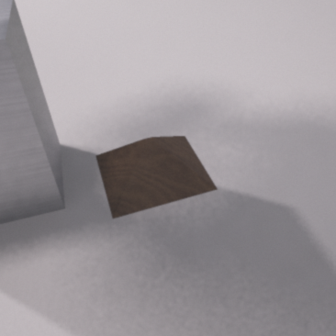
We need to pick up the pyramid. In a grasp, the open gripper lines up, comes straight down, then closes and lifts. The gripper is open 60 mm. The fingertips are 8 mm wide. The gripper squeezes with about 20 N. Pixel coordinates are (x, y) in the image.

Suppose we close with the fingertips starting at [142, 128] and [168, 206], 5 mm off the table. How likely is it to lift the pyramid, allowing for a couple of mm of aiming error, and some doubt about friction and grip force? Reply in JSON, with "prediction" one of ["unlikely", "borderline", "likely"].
{"prediction": "unlikely"}
